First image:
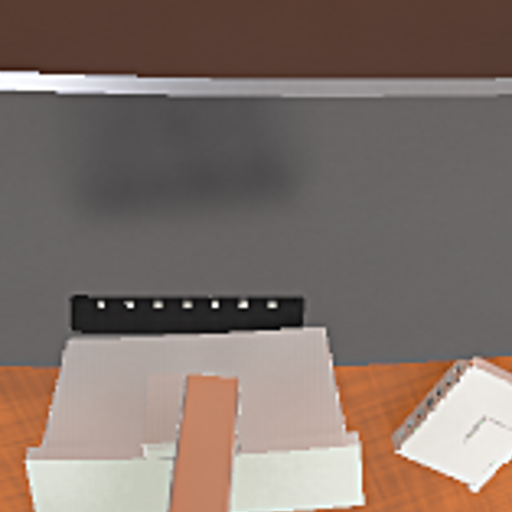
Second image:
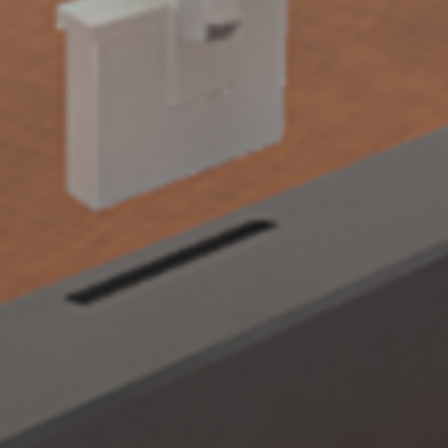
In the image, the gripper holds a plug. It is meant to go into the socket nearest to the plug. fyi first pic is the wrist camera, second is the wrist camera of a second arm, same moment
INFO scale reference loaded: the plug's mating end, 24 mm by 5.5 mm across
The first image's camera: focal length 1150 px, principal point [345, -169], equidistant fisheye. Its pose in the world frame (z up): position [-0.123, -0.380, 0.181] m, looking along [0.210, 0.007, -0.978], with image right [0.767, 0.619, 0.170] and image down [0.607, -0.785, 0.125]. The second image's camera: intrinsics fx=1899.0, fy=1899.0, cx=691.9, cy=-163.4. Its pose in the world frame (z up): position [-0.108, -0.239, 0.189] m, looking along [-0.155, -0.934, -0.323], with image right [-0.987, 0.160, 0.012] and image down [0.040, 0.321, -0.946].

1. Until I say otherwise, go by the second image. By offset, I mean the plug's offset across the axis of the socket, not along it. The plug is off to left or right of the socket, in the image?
Right
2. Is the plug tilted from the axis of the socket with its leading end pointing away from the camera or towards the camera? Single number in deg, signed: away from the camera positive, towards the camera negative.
+17
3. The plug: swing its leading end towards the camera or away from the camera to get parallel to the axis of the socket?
towards
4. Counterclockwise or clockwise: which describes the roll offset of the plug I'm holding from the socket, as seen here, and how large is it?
Counterclockwise, 6°.
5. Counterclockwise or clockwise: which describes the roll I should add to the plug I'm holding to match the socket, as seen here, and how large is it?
Clockwise, 6°.
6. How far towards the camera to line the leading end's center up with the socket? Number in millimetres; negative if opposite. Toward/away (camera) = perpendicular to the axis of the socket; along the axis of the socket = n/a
-6.2
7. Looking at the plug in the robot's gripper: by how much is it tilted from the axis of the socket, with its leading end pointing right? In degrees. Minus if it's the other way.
-12
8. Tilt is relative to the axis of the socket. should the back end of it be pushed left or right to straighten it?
left
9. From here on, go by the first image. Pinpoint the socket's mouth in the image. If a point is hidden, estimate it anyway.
[187, 316]
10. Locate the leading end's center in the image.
[197, 358]
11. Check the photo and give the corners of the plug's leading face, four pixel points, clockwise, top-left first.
[66, 337], [325, 324], [328, 374], [73, 387]
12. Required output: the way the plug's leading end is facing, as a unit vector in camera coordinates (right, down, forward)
[-0.11, -0.06, 0.99]
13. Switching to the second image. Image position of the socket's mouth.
[174, 260]
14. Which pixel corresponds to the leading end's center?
[177, 166]
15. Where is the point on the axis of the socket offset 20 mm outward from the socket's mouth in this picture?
[134, 87]
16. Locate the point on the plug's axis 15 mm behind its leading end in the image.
[180, 39]
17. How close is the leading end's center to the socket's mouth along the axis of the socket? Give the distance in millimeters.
11.7 mm
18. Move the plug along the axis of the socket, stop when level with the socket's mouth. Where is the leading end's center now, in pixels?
[201, 269]
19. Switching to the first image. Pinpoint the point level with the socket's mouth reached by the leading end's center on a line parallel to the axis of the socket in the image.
[192, 272]
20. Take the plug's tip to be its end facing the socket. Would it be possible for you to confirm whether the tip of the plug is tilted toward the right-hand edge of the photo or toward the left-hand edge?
It is tilted toward the right-hand edge.
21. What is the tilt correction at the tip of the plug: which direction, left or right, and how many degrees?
Left, 3°
